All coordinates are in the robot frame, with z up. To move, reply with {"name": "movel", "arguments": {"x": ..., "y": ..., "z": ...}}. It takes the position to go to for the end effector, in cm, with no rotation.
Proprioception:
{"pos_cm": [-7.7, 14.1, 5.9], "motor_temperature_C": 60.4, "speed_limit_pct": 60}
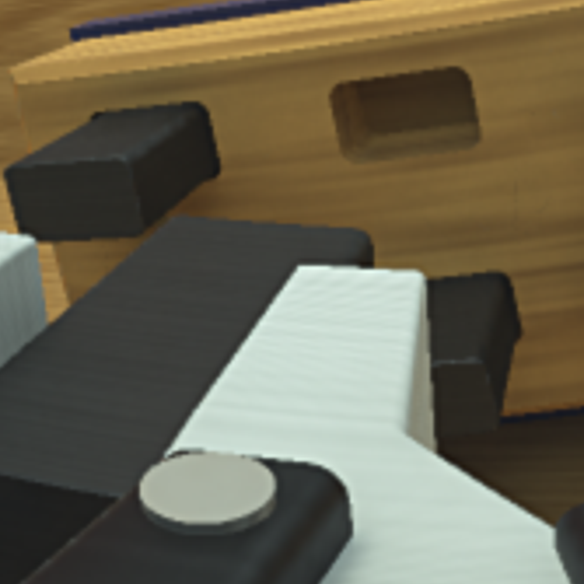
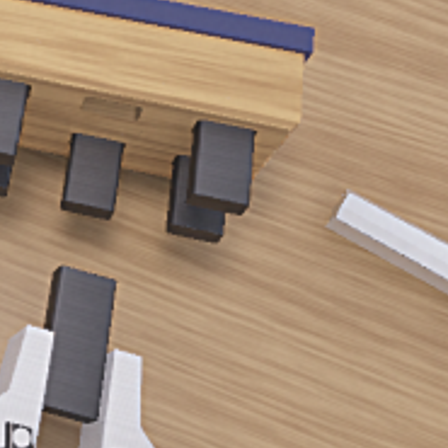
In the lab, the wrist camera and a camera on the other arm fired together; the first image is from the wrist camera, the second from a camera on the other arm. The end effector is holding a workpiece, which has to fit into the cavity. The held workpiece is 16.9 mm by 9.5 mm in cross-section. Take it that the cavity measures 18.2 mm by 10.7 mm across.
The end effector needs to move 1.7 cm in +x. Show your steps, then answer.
Now at [-7.7, 14.1, 5.9]
Move by [1.7, 0.0, 0.0]
x: -7.7 + 1.7 = -6.0
y: 14.1 + 0.0 = 14.1
z: 5.9 + 0.0 = 5.9
Answer: {"name": "movel", "arguments": {"x": -6.0, "y": 14.1, "z": 5.9}}
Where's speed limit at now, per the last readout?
60%
